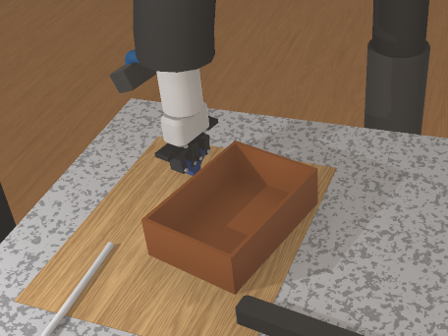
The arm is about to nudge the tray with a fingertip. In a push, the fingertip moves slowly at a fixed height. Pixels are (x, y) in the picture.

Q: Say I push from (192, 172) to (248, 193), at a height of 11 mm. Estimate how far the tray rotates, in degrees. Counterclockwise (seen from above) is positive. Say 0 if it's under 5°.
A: -18
